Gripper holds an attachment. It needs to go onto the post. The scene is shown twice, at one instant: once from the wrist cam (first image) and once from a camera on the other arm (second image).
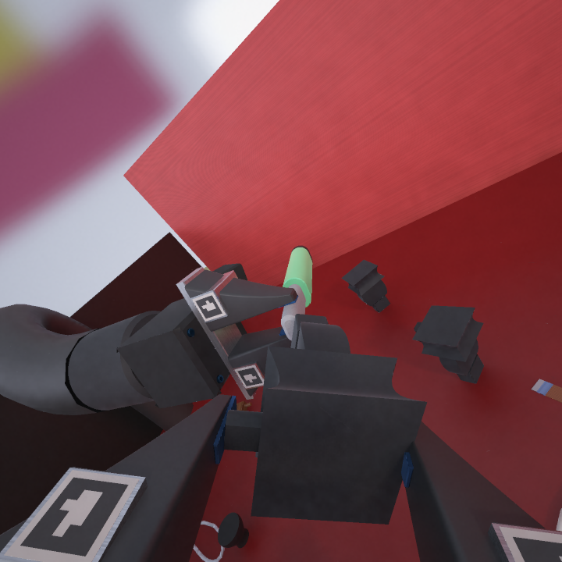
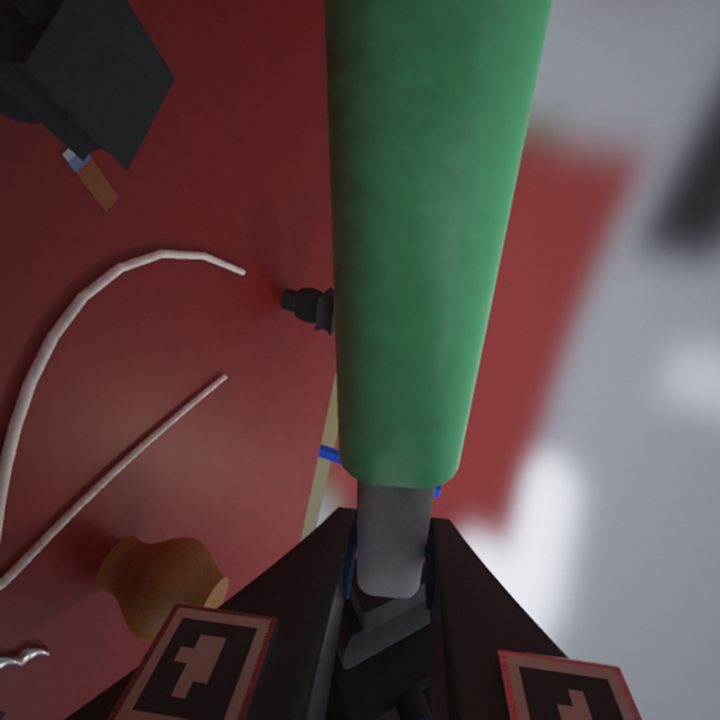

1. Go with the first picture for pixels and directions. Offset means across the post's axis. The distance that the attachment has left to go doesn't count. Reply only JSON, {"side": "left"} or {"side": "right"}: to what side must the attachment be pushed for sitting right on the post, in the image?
{"side": "left"}

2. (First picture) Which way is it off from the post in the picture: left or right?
Right

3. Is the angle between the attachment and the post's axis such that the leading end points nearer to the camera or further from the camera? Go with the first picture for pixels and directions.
Further

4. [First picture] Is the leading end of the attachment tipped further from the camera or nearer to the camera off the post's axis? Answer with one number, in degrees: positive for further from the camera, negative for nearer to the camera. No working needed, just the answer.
3

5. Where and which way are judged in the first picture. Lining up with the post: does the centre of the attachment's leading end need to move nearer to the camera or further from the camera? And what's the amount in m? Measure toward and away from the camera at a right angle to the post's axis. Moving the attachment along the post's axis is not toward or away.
0.0041 m further

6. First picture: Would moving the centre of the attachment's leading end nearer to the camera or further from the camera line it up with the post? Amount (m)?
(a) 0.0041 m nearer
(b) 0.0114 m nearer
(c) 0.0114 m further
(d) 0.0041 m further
d

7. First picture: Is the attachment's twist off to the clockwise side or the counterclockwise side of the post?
clockwise

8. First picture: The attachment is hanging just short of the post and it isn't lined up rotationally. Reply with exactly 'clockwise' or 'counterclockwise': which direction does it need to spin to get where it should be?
counterclockwise

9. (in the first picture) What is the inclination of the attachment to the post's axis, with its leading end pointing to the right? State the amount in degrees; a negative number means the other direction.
-6
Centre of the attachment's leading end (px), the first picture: x=307, y=335
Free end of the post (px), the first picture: x=292, y=330
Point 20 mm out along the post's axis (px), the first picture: x=288, y=352
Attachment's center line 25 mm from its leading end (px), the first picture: x=313, y=365
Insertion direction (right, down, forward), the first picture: [0.09, -0.36, 0.93]
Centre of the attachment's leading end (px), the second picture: x=387, y=570
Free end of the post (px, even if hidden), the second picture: x=387, y=582
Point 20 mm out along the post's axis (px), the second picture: x=384, y=619
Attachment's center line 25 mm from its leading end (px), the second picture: x=384, y=602
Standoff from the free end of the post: 0.0105 m
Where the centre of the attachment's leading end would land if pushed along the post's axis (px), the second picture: x=389, y=550
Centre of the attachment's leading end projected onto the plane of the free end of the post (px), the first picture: x=308, y=324

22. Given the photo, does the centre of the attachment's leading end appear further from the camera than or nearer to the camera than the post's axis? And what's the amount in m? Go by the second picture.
0.0091 m further
